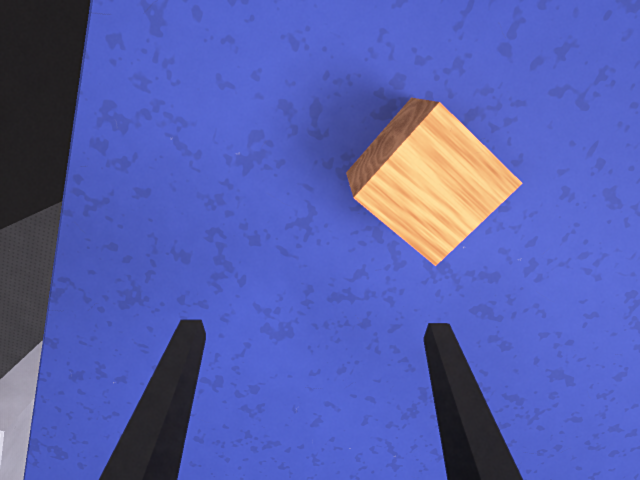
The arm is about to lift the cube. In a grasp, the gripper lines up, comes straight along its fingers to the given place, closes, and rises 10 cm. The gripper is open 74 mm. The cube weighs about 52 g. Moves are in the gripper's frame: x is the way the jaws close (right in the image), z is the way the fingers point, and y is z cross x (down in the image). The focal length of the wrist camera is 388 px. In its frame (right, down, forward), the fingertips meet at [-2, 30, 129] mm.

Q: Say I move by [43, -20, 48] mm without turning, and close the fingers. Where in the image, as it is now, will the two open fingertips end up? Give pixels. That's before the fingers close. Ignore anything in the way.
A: [333, 194] and [521, 197]

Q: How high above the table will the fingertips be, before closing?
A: 38 mm

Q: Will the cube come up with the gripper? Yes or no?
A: Yes
